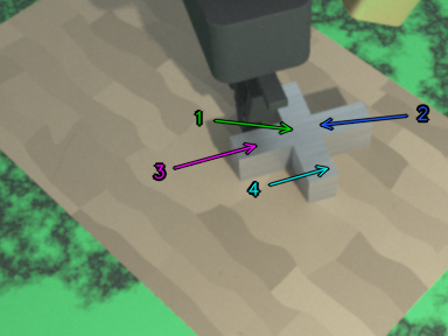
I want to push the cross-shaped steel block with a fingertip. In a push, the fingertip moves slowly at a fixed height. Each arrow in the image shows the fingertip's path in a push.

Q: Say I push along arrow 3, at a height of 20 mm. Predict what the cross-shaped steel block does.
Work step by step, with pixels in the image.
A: The push goes from (174, 168) to (254, 146).
In the image, it goes mostly right.
The center of mass is at (301, 141). Projected to the push's height, it's at (302, 133).
The push's line passes through the center of mass.
Pushing right, through the center of mass, slides it with almost no turn.
Answer: It slides along with almost no turn.
